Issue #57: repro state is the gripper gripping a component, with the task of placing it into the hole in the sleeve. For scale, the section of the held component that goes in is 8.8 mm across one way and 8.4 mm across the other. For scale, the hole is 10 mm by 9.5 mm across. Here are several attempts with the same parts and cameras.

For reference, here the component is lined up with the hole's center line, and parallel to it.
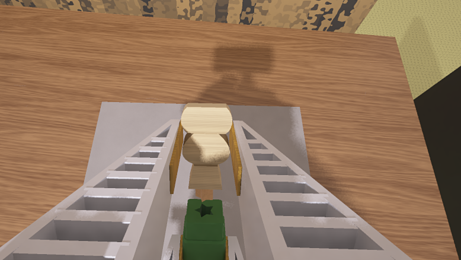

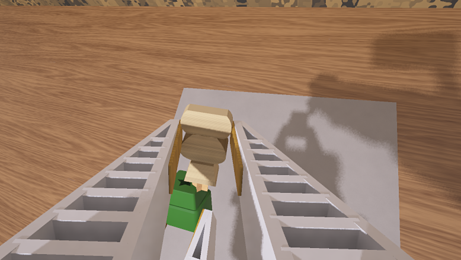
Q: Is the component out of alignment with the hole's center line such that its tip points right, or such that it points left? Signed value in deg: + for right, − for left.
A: -6.7
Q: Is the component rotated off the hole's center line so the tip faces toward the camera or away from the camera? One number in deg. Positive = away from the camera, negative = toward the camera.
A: 13.0
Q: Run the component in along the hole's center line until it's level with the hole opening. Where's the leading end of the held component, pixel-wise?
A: (201, 188)
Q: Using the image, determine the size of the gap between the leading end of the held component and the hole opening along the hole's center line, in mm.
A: 1.2 mm

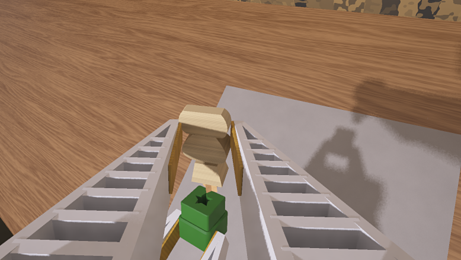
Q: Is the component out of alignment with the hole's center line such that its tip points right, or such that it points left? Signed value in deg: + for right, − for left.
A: 4.5
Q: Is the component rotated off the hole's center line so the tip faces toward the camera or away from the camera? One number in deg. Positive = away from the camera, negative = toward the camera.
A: 9.1
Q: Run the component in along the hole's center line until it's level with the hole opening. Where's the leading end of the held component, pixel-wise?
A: (211, 203)
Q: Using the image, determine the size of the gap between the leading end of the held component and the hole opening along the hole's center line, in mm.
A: 10.2 mm
